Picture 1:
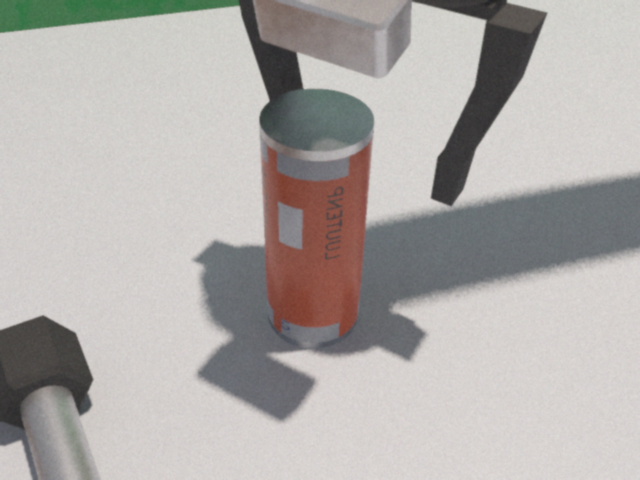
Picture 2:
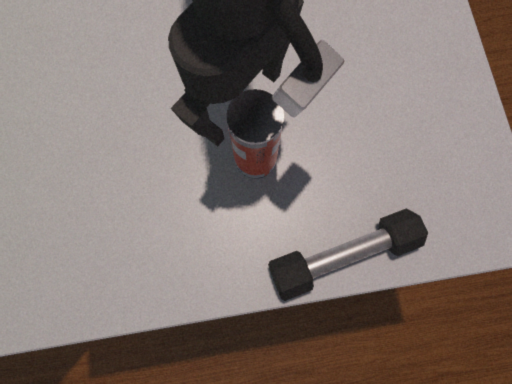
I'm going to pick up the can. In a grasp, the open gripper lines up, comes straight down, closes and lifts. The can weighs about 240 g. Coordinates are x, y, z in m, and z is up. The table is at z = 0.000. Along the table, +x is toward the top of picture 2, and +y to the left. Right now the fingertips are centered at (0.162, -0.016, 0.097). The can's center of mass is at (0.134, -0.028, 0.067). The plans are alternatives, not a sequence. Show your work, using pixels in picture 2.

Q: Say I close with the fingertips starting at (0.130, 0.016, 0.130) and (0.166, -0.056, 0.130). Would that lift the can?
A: Open fingertips: (208, 121) and (284, 85)
Their height above the table: 0.130 m
Way in: clear.
The fingers overlap it by 0.004 m from their tips.
Width at the pads: 0.050 m
Once gripped, the pads press on it about 20° from head-on.
Weight: about 240 g
Center of mass: (255, 140), 0.015 m horizontally from the middle of where it's gripped
The pads can hold that.
Answer: Yes

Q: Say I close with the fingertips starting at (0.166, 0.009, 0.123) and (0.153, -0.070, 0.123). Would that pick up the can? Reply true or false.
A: Open fingertips: (217, 90) and (298, 102)
Their height above the table: 0.123 m
Way in: clear.
The fingers overlap it by 0.011 m from their tips.
They meet a corner or a slope.
That's too steep for friction to hold.
Answer: false

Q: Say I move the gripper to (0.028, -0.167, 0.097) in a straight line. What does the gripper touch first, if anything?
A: Path of the gripper's tip: (243, 105) to (400, 235)
Height above the table: 0.097 m to 0.097 m
Nothing is in the way.
Answer: Nothing
